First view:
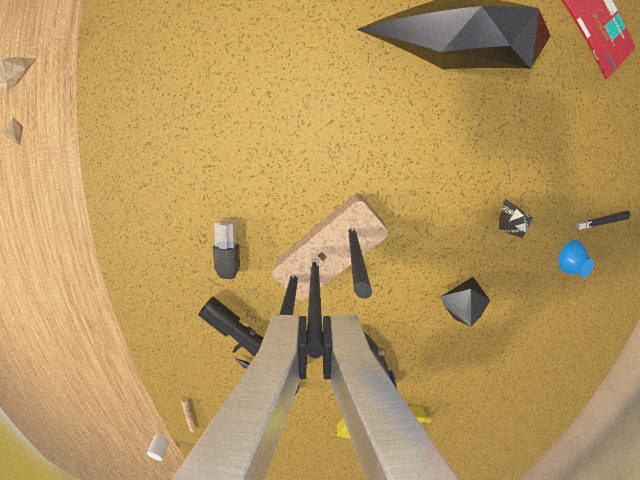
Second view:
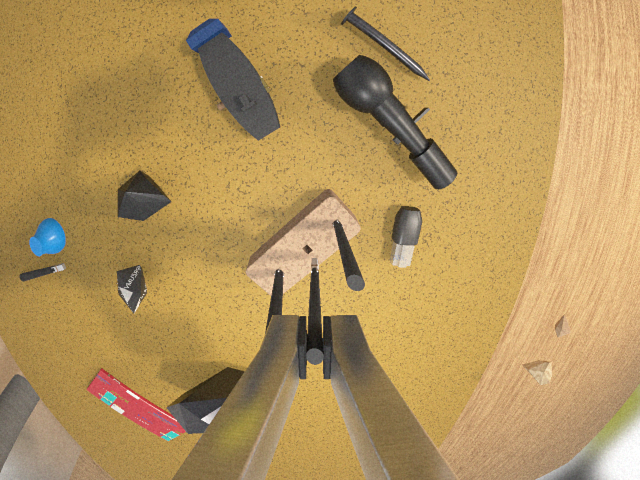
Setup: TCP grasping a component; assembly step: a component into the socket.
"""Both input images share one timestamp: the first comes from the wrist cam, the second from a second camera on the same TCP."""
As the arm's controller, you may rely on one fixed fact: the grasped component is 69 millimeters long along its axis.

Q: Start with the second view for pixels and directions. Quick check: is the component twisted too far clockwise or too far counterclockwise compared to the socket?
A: clockwise

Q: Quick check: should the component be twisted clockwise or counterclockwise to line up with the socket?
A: counterclockwise

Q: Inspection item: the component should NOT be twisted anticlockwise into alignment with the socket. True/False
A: False

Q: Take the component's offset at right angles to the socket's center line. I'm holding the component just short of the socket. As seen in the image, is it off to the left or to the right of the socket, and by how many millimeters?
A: To the right, 3 mm

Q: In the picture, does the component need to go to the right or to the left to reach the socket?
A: It needs to go to the left.

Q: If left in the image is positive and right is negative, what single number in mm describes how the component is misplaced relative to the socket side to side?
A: -3 mm

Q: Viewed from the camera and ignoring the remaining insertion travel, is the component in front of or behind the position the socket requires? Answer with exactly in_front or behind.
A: behind

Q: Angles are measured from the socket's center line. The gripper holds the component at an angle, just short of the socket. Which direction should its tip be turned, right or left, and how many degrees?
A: Left, 3 degrees

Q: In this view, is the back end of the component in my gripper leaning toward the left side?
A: Yes

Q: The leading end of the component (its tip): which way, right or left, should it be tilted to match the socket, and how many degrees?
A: Left, 3°
